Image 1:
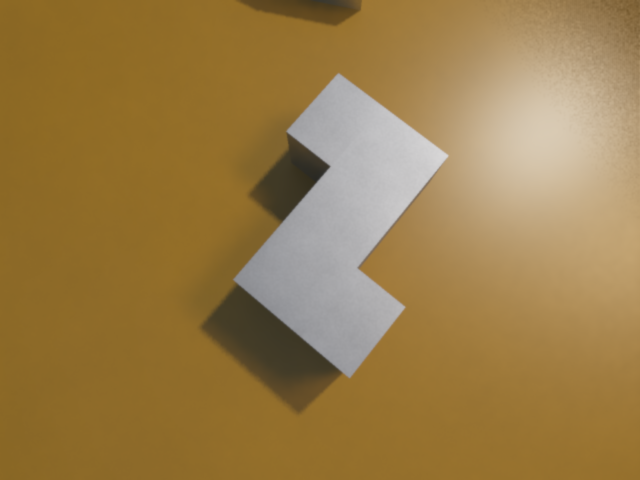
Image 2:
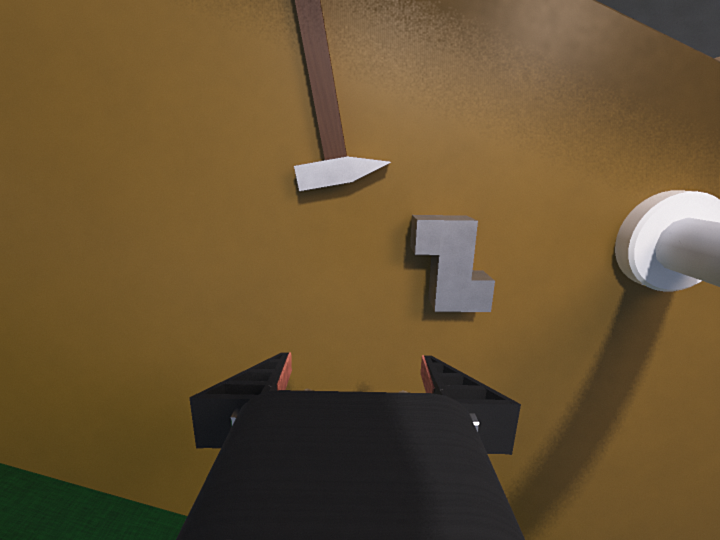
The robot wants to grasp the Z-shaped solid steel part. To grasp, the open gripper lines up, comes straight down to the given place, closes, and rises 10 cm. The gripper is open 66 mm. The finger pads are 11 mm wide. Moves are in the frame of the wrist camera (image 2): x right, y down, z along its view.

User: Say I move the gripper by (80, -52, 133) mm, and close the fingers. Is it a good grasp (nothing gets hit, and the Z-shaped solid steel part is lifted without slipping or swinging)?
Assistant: Yes.
